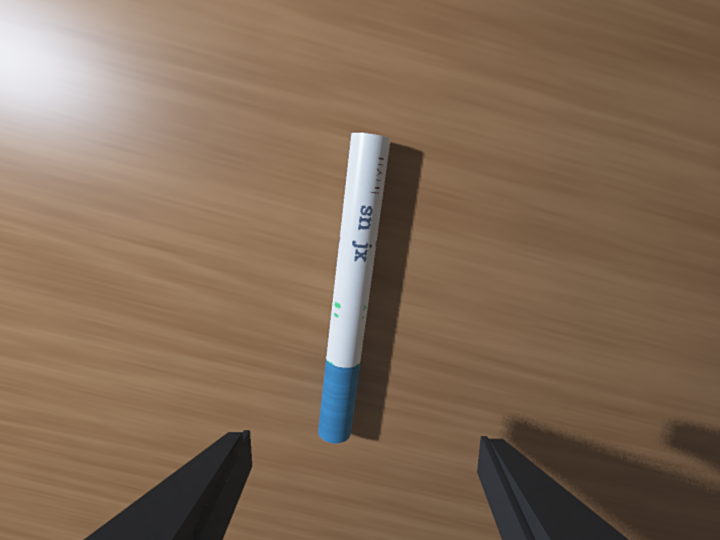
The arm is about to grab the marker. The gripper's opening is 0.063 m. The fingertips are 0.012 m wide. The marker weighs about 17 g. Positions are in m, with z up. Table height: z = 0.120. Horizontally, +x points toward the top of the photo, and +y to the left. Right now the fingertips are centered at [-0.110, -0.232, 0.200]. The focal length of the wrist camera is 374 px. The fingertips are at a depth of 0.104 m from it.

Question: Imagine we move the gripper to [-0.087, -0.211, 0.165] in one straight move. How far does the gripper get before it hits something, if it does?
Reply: All the way
